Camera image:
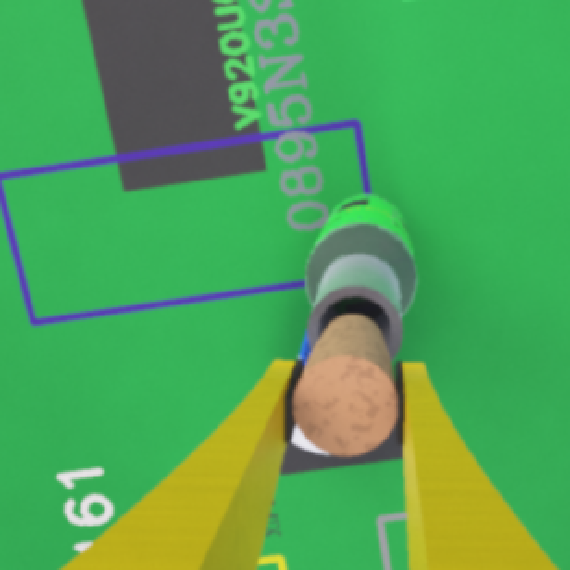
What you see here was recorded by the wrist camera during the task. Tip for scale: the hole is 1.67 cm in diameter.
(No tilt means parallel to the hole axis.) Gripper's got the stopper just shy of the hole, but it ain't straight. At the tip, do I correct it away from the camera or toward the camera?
Toward
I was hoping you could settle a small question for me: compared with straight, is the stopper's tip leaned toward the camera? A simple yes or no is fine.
No
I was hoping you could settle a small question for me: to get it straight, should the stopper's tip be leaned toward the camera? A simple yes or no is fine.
Yes
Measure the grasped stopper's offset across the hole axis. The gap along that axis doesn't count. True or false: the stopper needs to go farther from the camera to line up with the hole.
False
